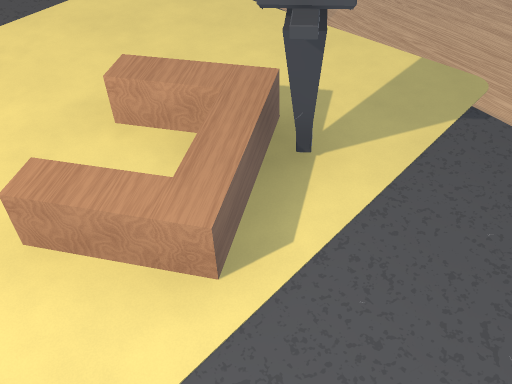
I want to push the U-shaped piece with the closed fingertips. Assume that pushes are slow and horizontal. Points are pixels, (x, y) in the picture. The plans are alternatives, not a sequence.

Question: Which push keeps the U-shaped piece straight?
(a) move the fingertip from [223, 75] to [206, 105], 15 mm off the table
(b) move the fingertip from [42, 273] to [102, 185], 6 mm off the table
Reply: (a)

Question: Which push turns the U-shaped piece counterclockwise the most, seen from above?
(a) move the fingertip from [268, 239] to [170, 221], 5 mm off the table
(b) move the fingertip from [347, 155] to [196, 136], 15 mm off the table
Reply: (b)

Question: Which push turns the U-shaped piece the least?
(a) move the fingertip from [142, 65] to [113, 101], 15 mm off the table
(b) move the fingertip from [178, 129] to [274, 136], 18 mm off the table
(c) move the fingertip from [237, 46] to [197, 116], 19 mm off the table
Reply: (c)
